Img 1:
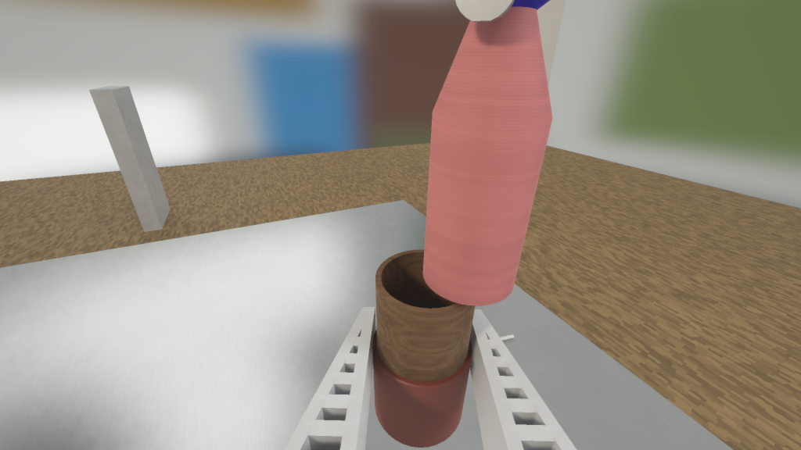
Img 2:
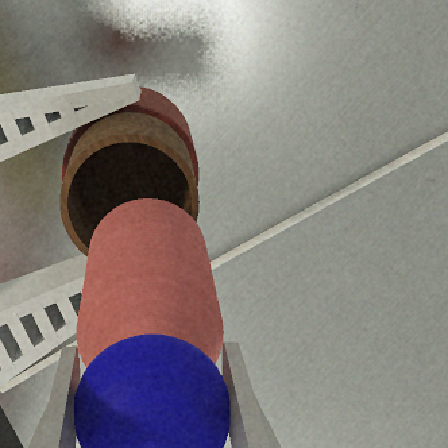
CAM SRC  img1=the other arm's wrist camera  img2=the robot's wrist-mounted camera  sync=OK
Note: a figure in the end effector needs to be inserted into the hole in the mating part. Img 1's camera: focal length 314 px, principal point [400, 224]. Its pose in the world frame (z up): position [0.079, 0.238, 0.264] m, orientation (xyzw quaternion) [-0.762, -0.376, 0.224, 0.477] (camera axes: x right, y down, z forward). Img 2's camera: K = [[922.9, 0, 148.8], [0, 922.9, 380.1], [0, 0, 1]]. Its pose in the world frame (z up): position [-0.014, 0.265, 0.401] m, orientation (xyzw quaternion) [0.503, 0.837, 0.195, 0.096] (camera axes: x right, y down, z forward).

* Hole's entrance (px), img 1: [426, 276]
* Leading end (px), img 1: [467, 276]
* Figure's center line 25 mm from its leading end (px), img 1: [478, 193]
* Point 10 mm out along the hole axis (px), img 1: [428, 246]
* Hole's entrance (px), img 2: [129, 204]
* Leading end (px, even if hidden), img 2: [147, 255]
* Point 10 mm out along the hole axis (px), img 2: [129, 218]
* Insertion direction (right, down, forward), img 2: [-0.01, -0.43, 0.90]
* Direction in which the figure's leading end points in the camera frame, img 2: [-0.01, -0.43, 0.90]
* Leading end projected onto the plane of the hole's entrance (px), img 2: [147, 254]
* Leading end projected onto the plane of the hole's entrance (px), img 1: [466, 278]
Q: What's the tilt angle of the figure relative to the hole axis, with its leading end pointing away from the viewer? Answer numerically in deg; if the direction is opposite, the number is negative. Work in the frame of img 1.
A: 0
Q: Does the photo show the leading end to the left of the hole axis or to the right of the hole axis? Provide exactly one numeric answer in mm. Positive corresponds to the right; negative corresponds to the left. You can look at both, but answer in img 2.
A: 3.8
